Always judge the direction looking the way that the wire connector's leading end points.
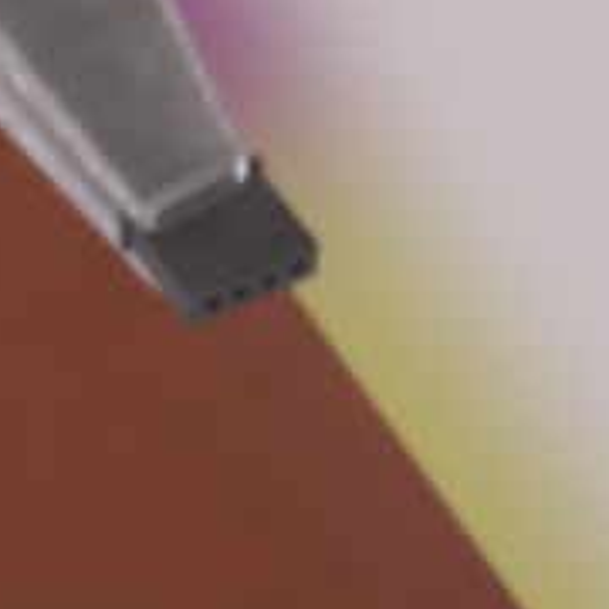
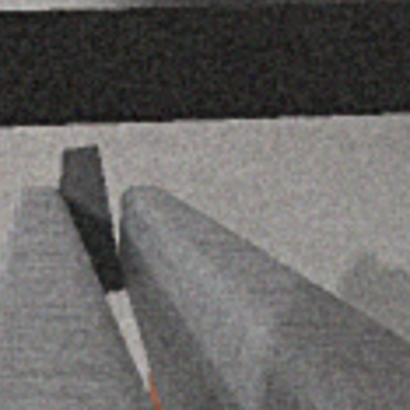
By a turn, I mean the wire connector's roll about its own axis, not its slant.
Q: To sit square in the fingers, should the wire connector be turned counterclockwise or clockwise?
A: Clockwise

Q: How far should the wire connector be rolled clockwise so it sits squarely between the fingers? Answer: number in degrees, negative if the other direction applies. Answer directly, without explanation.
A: 13
